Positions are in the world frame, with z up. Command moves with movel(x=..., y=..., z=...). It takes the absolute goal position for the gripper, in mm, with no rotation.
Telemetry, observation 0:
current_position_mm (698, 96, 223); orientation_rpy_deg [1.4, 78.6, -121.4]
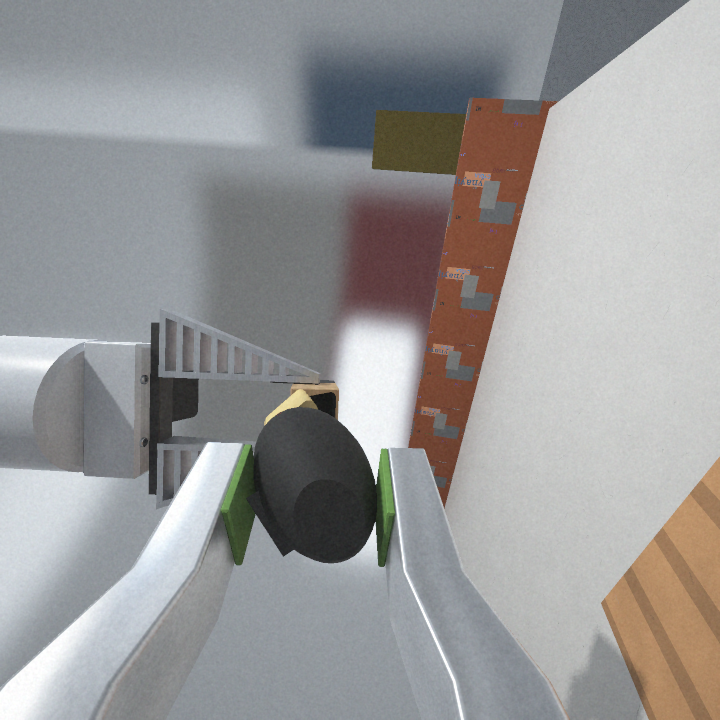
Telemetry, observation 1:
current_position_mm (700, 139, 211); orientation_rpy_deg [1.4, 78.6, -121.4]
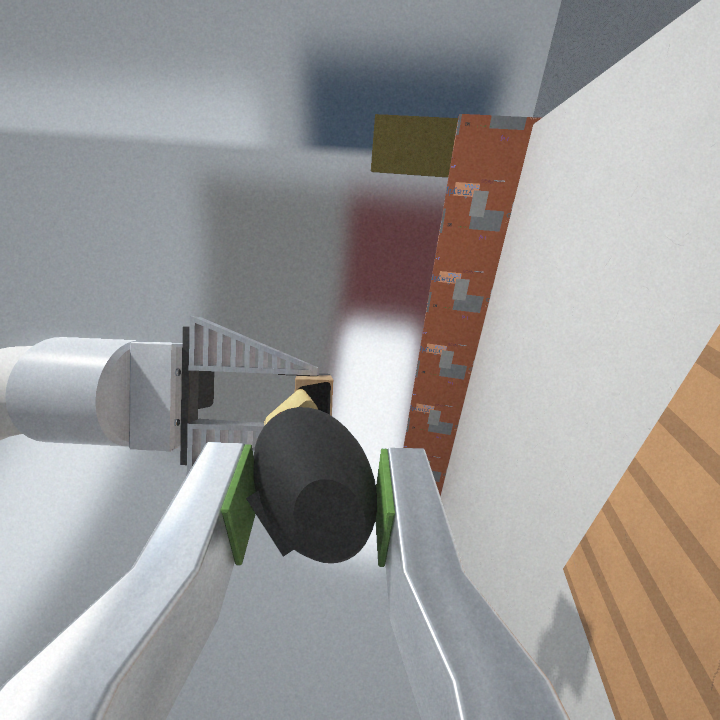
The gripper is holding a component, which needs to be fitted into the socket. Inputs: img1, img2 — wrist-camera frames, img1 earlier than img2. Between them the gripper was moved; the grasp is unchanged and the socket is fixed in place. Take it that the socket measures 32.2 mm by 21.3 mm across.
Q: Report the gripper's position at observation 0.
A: (698, 96, 223)
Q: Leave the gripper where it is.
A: movel(x=700, y=139, z=211)
